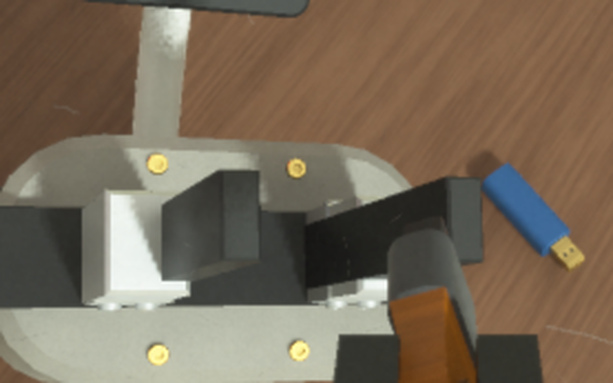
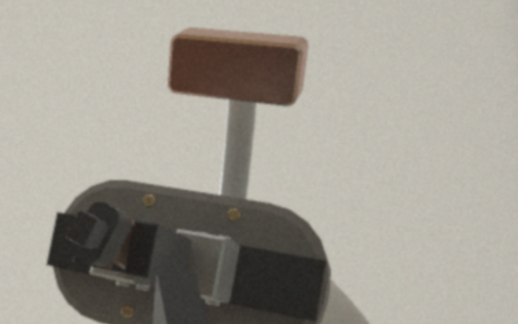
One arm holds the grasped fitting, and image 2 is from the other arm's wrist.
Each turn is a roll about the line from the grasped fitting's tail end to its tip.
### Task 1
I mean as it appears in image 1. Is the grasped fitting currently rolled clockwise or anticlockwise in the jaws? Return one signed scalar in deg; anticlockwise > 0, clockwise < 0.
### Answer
17

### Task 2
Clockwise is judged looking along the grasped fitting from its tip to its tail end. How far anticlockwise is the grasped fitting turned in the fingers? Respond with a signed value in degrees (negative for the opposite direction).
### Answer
-17

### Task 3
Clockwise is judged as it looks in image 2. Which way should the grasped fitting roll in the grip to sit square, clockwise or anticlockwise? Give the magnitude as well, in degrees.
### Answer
17° anticlockwise
